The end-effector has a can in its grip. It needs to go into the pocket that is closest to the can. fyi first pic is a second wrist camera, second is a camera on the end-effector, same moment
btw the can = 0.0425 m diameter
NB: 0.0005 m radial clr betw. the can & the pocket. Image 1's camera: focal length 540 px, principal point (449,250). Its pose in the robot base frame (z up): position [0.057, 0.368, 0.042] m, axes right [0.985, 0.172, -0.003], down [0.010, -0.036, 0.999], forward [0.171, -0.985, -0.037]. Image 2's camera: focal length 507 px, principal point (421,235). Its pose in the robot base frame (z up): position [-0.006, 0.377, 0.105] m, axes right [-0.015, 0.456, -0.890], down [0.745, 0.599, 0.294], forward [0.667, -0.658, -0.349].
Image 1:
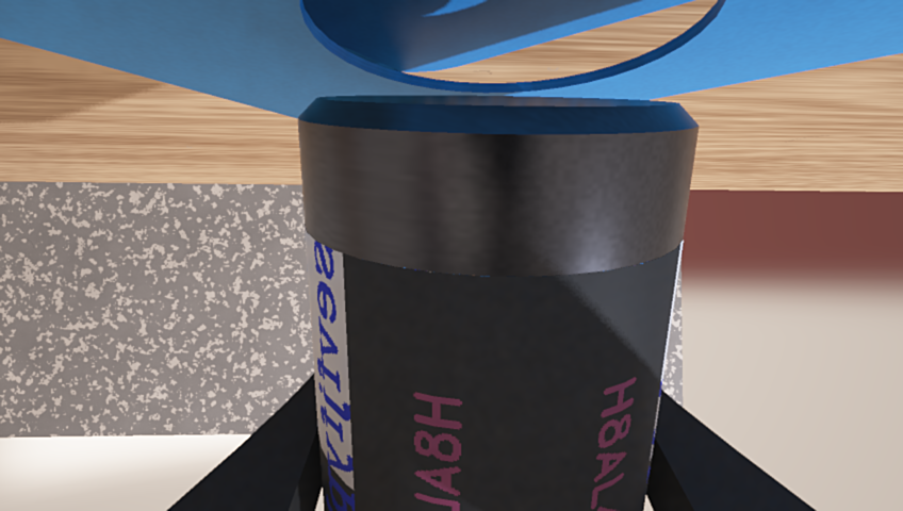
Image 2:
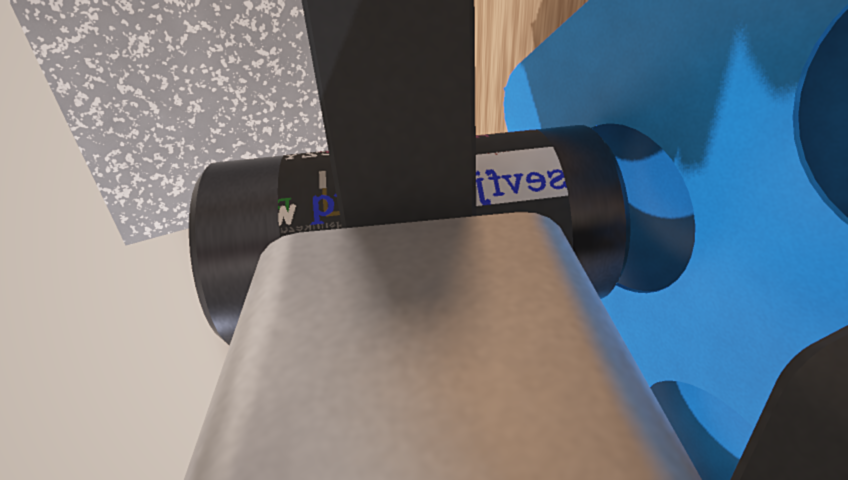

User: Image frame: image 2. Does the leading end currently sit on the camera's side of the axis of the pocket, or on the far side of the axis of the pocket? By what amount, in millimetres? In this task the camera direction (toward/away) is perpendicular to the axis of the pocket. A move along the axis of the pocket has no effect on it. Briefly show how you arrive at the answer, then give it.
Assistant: Image 2: leading end at (590,211), pocket at (617,210)
Image 1: leading end at (493,99), pocket at (506,27)
Let g be the gap along the axis, d the offset away from image 2's camera, and s the offset downward in image 2
s ≈ -1.9 mm
In image 2 it looks 5.8 mm out along the axis: 0.75 g + 0.66 d + 0.01 s = 5.8
In image 1 it looks -1.4 mm across the axis (right is positive): 0.56 d + 0.83 s = -1.4
Solving: g = 7.5 mm, d = 0.3 mm
=> far side, 0.3 mm
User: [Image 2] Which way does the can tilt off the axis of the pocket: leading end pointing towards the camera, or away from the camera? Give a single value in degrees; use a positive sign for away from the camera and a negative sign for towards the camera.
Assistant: -15
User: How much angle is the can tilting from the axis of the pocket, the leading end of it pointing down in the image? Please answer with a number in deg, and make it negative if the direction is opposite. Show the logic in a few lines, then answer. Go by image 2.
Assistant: Leading end at (590,211)
50 mm back along its center line: (388,235)
If it were straight, that would be at (407,277)
The difference has a component of 49.1 px up in the image
At about 4.45 px/mm, that's 49.1 / 4.45 = 11.0 mm
Its back end leans asin(11.0 / 50) = 13° that way, so its leading end points down in the image
=> 13
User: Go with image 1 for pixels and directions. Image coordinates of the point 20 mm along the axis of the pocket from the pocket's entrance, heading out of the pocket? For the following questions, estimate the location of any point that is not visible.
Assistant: (506,210)
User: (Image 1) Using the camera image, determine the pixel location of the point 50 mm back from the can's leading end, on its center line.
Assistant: (480,473)
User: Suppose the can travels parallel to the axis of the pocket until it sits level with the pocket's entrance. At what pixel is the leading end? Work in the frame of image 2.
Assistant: (613,203)
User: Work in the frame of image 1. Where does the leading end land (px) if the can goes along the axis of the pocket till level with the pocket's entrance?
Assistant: (493,33)
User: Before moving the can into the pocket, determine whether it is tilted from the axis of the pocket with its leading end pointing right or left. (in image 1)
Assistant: right
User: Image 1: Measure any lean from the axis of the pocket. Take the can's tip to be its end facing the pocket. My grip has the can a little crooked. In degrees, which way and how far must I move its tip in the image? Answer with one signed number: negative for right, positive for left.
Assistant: 2°
